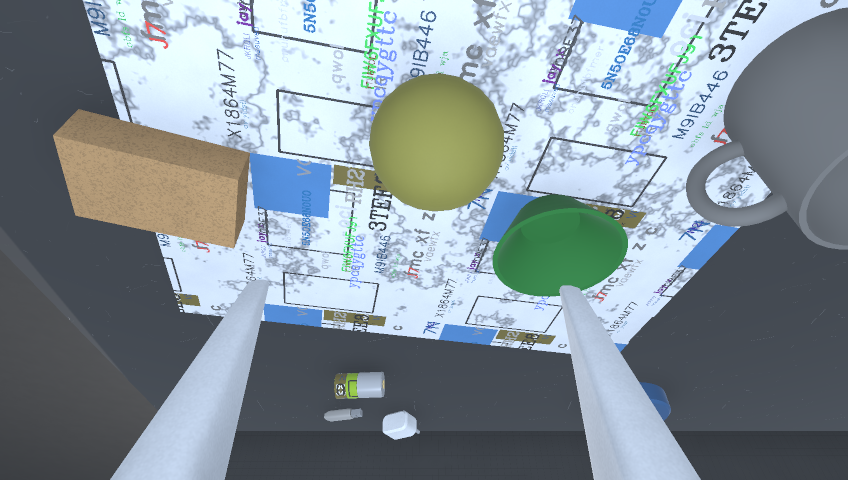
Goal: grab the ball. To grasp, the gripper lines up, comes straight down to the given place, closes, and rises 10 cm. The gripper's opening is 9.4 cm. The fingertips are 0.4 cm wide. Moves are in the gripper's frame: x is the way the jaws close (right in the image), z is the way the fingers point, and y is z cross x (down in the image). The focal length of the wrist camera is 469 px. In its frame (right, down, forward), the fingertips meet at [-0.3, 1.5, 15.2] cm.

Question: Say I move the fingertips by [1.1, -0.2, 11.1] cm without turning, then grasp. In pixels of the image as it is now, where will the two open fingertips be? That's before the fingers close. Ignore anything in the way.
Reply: [344, 99] and [538, 104]

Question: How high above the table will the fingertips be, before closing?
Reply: 4.2 cm

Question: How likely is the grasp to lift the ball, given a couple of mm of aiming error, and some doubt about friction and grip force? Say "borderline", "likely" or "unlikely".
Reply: unlikely

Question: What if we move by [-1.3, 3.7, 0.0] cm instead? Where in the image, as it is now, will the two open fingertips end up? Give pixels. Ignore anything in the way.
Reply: [255, 344] and [503, 348]

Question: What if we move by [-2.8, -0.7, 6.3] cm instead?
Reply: [231, 147] and [464, 153]

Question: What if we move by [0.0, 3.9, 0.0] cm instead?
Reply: [290, 346] and [535, 350]

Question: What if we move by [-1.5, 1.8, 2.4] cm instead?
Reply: [254, 261] and [498, 266]

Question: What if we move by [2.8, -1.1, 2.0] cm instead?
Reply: [358, 218] and [637, 224]

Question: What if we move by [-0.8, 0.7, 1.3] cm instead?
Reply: [259, 265] and [526, 270]

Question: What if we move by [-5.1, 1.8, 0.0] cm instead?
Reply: [130, 312] and [401, 317]
